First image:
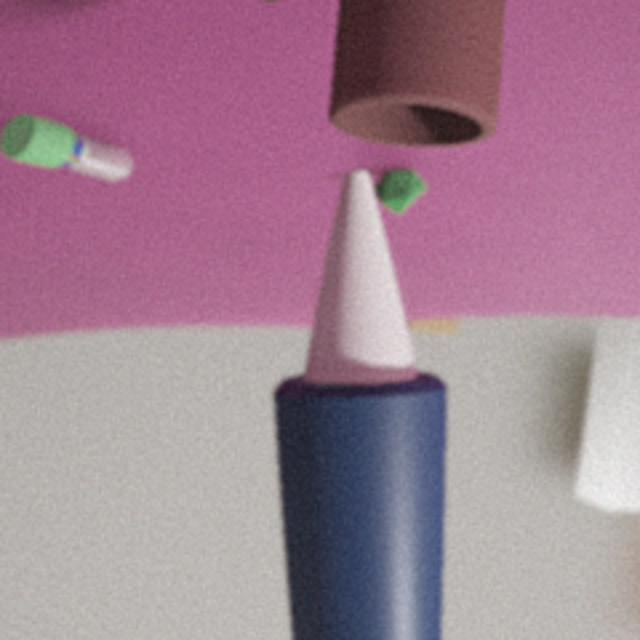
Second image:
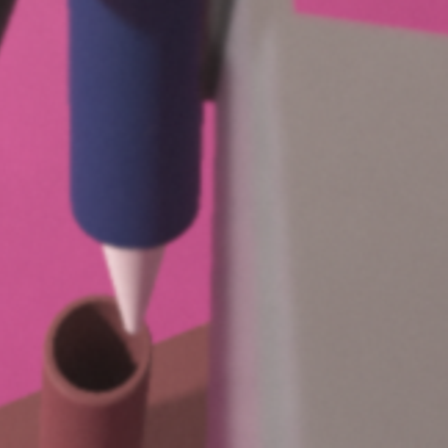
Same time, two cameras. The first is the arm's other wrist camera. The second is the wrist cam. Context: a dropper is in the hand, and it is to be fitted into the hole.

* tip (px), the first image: x=355, y=173
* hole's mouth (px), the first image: x=412, y=126
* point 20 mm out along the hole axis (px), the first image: x=398, y=312
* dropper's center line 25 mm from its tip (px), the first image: x=360, y=411
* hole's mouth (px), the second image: x=98, y=344
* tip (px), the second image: x=134, y=326
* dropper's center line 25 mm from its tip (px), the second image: x=135, y=181
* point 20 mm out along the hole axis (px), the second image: x=105, y=247
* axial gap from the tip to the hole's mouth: 5.7 mm
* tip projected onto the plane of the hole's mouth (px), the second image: x=131, y=352
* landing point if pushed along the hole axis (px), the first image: x=360, y=123
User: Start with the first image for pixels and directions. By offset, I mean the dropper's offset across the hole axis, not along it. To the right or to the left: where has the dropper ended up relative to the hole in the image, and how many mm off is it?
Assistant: To the left, 5.0 mm
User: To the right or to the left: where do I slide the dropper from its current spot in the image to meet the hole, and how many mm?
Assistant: To the right, 5.0 mm
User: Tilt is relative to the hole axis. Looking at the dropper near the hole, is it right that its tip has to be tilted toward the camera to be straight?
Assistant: No
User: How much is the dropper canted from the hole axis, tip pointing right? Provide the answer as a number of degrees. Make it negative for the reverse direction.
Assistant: -5
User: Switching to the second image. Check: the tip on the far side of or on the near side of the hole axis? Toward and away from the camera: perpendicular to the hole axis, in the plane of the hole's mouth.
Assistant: near side
